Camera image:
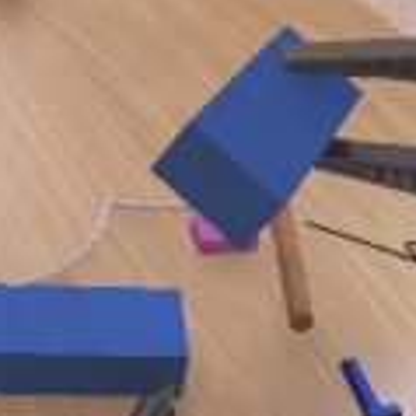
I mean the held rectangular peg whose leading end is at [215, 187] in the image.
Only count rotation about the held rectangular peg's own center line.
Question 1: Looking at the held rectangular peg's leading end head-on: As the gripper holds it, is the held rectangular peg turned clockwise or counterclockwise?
clockwise
